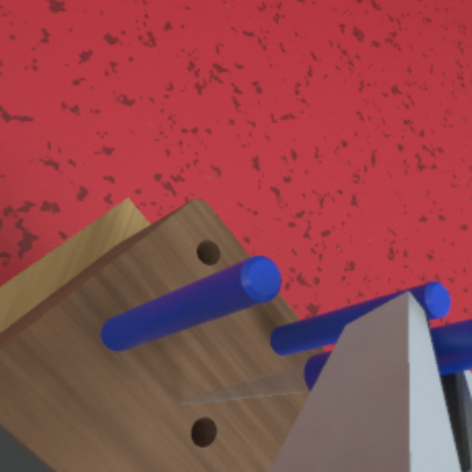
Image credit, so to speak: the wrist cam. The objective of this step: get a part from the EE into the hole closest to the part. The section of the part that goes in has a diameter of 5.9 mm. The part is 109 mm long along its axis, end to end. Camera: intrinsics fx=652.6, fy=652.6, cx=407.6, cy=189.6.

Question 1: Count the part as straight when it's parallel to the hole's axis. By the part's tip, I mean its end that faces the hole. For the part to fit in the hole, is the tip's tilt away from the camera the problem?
No

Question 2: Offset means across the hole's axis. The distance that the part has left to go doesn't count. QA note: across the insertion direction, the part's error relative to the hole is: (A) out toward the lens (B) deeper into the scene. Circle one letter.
A

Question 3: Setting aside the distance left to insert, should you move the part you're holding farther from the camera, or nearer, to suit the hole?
Farther

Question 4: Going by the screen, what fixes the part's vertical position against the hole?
Bring it lower
